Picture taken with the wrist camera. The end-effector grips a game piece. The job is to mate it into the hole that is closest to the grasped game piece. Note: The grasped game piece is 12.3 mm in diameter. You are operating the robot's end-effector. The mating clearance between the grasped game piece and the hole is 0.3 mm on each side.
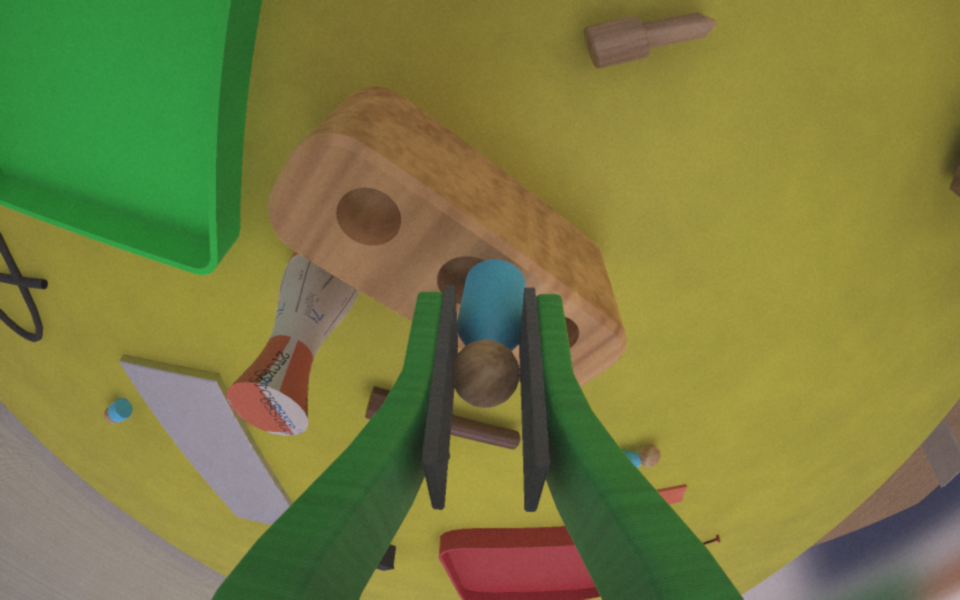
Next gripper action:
Swing the game piece's tail end 4° right and 4° away from the camera, pivoting on its leading end. Move the game piece 6 mm left. Then push it straight in.

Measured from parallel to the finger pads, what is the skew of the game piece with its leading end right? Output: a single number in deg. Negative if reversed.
4

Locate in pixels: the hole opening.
x=467, y=281

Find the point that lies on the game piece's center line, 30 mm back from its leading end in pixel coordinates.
x=482, y=395

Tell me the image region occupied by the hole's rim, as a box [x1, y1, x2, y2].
[436, 256, 499, 305]

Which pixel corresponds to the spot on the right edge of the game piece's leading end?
x=523, y=285

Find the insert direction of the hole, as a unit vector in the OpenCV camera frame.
[0.03, -0.63, 0.77]

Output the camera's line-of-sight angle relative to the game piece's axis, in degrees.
35°

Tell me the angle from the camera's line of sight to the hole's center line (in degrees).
39°

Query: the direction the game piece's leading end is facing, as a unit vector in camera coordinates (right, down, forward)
[0.09, -0.58, 0.81]

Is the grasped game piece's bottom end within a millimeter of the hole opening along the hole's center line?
Yes

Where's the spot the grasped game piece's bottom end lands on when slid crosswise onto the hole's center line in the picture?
x=467, y=283

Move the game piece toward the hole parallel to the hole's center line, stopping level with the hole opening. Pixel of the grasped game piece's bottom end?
x=495, y=281
